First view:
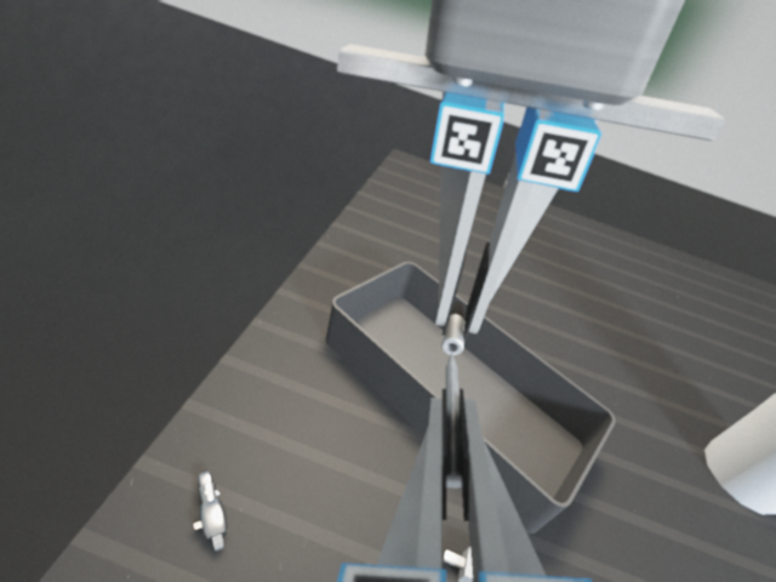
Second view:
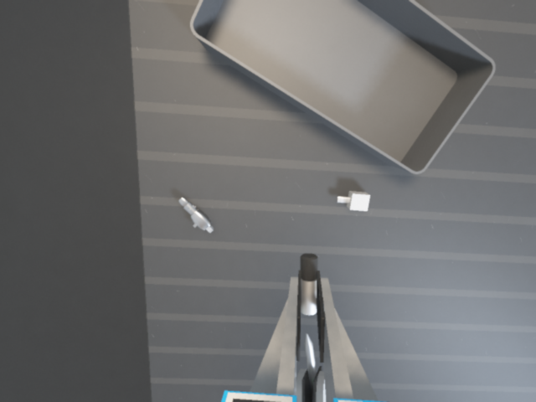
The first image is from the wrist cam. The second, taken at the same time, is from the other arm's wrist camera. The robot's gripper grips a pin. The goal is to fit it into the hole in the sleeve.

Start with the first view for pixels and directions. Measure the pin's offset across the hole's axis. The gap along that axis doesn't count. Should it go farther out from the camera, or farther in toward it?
Farther out from the camera, 5 mm.
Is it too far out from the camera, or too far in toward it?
Too far in toward the camera, 5 mm.
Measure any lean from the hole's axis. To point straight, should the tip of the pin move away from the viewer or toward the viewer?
away
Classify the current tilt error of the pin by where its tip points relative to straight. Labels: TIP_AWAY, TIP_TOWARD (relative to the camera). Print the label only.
TIP_TOWARD
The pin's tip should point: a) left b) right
b
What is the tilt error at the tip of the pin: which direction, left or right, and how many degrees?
Left, 6°
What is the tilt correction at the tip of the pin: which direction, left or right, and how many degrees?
Right, 6°
